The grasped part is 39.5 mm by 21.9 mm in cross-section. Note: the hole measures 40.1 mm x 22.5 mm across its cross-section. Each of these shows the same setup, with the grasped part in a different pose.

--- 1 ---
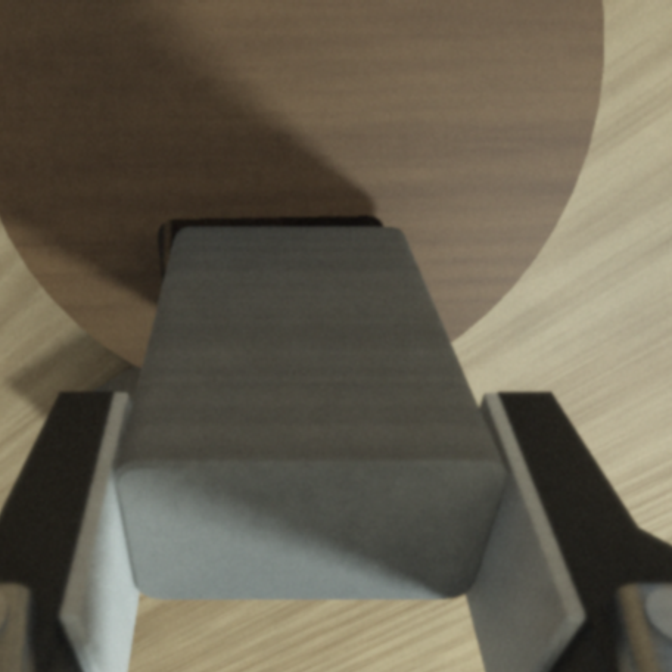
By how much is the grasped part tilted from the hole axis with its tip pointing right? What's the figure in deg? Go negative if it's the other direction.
+3

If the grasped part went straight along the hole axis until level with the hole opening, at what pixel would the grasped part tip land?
(286, 274)

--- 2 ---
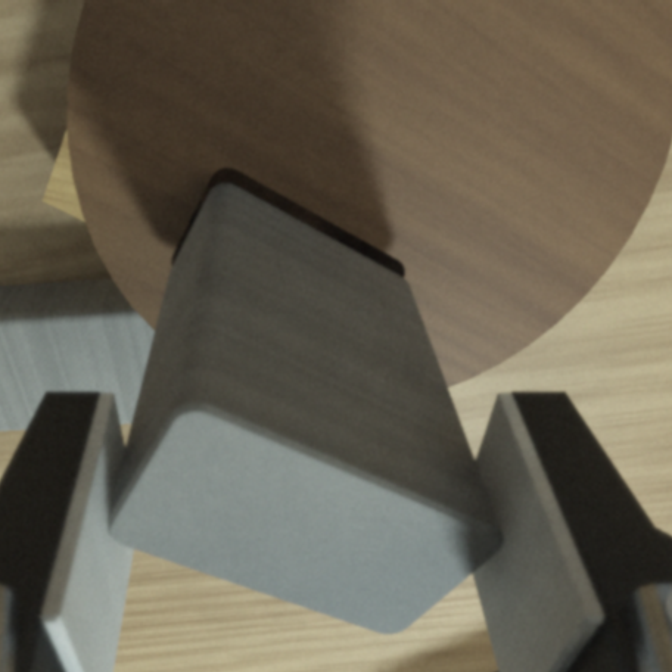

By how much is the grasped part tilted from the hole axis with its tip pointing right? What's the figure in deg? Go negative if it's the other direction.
0

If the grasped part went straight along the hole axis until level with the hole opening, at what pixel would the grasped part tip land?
(288, 268)

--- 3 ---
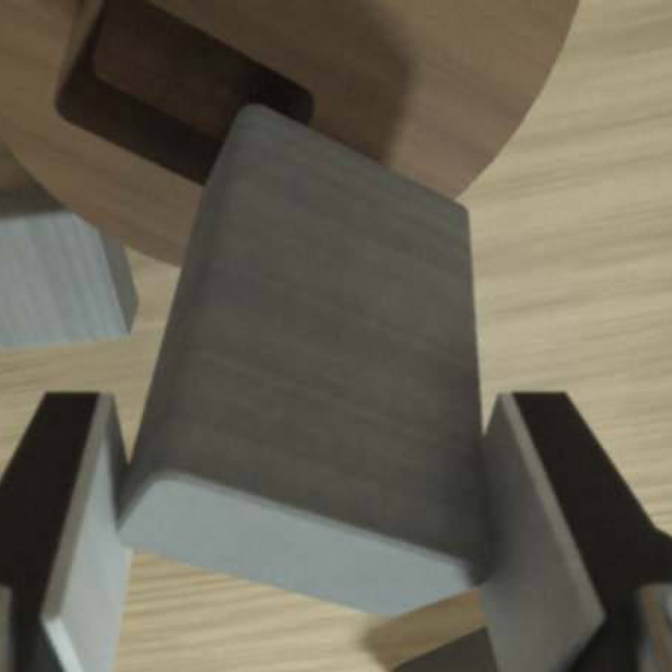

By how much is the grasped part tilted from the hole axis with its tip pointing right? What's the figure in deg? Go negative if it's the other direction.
+7

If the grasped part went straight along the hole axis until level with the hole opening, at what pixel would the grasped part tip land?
(324, 177)

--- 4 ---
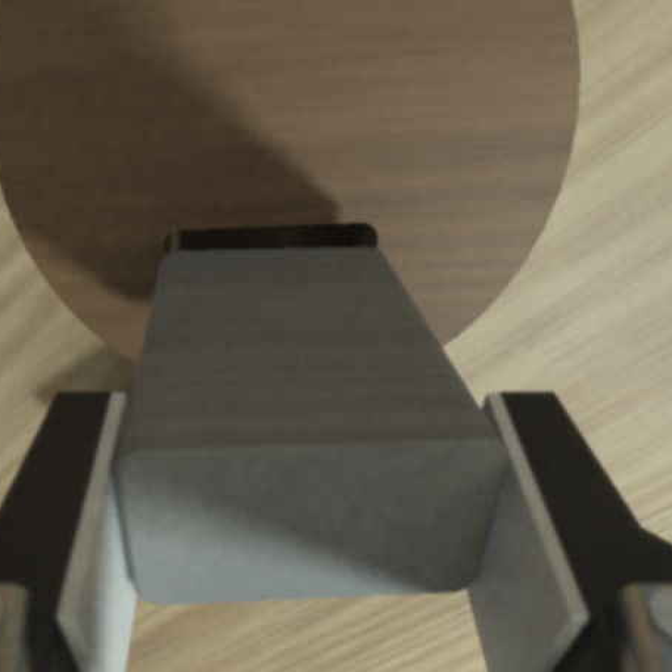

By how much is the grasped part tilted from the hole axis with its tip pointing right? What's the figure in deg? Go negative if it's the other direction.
-2

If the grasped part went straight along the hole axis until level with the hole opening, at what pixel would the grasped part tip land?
(271, 283)

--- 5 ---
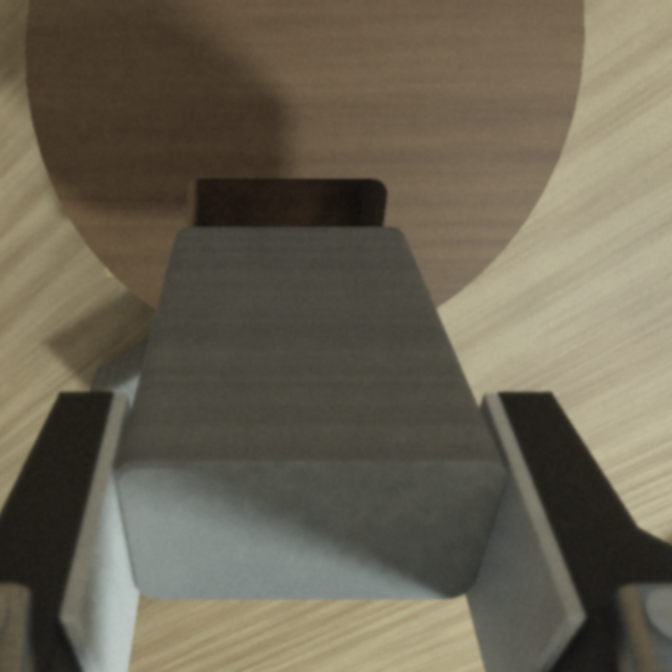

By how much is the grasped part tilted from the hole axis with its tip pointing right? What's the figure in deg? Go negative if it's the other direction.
0

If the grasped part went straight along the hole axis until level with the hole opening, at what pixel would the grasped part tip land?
(285, 234)
